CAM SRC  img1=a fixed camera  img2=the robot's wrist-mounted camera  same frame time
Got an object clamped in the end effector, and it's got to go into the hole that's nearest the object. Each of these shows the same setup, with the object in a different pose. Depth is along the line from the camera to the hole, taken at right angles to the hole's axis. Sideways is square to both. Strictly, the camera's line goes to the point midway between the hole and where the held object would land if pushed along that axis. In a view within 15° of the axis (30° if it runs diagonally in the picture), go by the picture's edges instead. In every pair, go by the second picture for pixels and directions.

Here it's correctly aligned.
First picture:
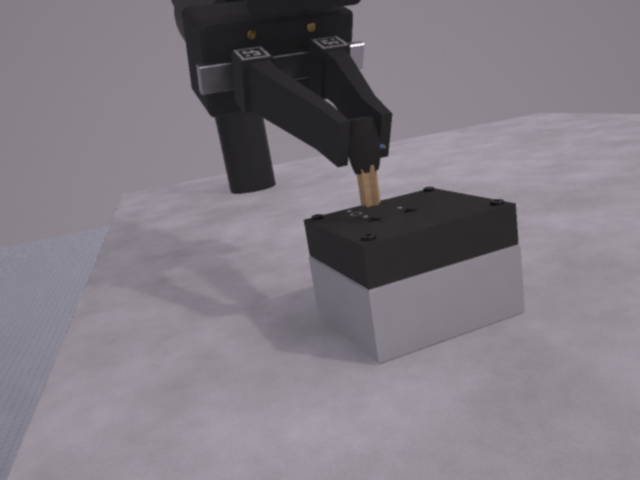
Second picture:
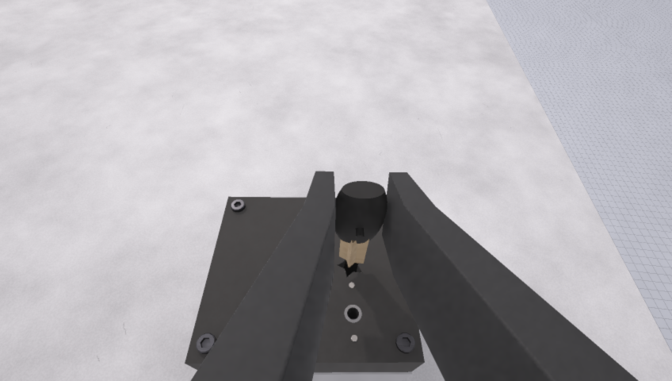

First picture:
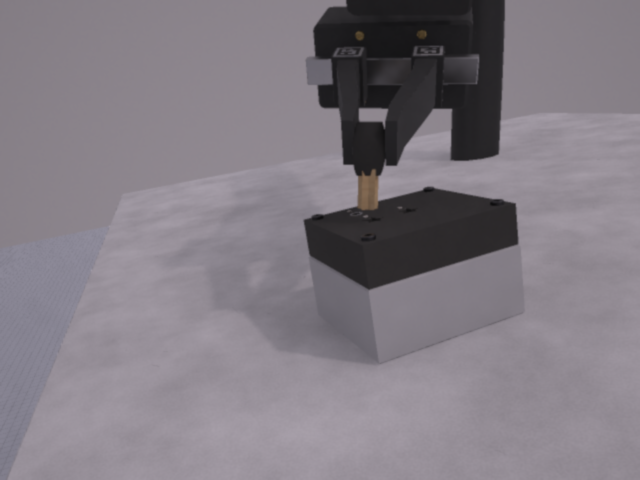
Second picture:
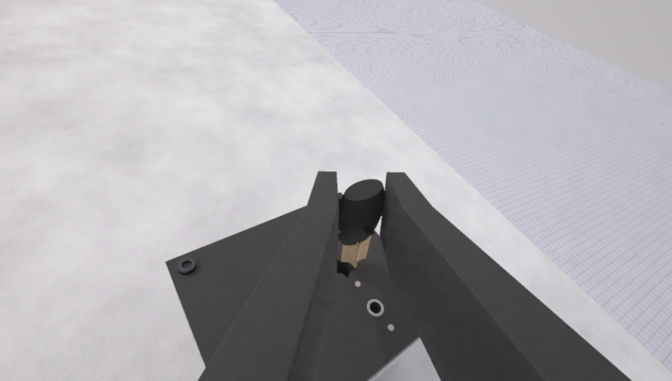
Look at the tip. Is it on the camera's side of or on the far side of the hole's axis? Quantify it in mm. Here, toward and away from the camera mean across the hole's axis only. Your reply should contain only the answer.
1.8 mm to the far side

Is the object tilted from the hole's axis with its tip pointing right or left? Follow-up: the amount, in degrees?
5.8° right

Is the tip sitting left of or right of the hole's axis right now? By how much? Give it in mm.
1.2 mm right

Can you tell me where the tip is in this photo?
(352, 256)

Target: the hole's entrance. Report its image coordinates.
(344, 267)

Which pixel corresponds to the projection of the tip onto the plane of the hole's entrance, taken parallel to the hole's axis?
(349, 264)

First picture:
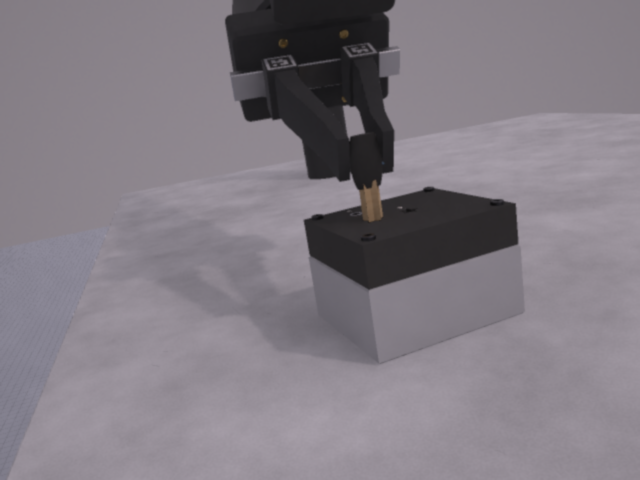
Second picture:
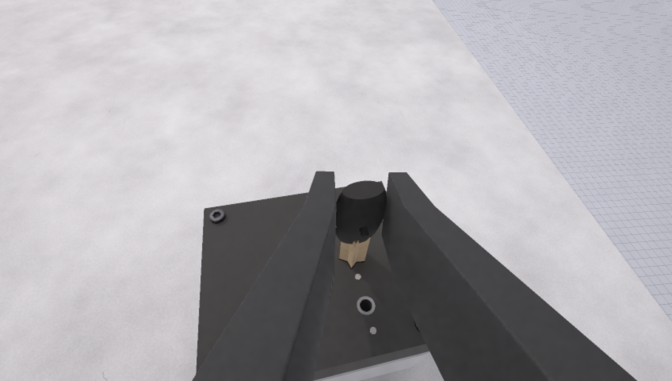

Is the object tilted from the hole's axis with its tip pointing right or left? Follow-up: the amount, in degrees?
0.0°

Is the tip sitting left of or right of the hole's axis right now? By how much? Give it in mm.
0.1 mm left

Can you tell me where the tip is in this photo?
(352, 256)

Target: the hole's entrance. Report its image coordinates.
(352, 256)

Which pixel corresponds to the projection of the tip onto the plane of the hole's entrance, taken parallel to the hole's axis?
(352, 256)

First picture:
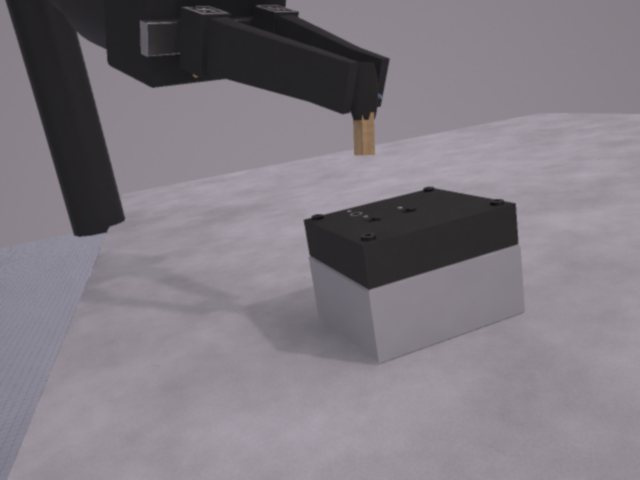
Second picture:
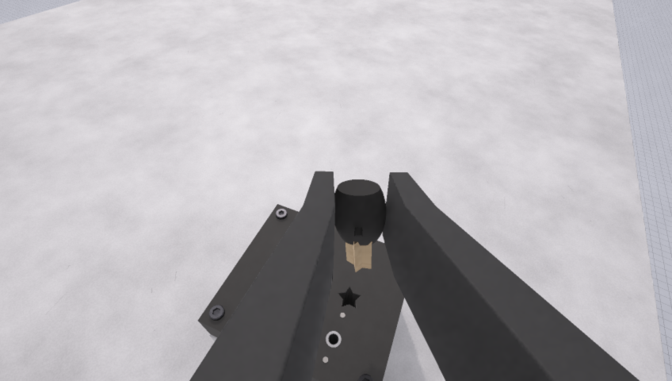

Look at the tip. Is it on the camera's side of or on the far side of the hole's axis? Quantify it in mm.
2.0 mm to the far side

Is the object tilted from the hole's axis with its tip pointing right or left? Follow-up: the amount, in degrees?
7.1° right

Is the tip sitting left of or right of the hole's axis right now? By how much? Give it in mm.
1.1 mm right

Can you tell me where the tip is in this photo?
(360, 261)

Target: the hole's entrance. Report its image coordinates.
(349, 297)

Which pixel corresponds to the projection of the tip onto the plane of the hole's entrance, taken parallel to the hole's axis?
(352, 294)
